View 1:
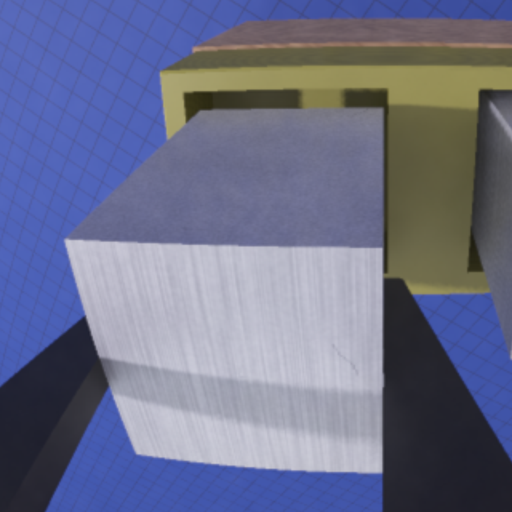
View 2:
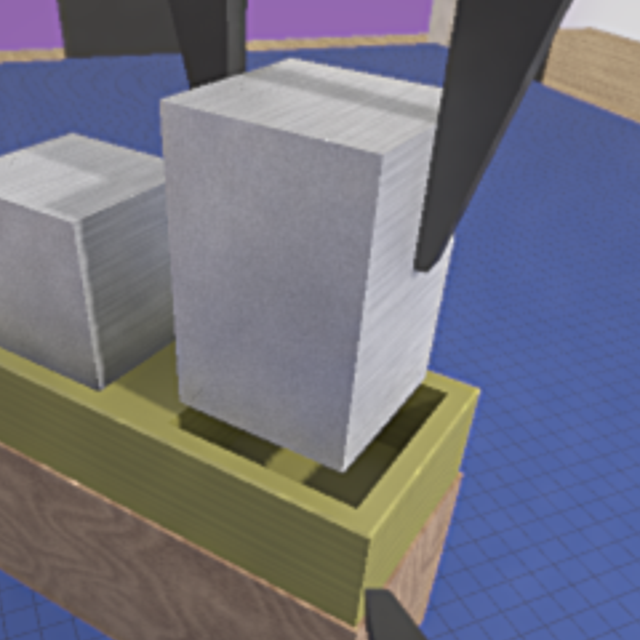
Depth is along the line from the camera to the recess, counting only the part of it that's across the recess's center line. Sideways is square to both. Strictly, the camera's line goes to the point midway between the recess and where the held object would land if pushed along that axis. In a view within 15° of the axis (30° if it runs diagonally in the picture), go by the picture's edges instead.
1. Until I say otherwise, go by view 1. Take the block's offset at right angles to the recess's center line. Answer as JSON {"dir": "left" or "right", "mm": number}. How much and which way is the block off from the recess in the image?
{"dir": "right", "mm": 2.4}
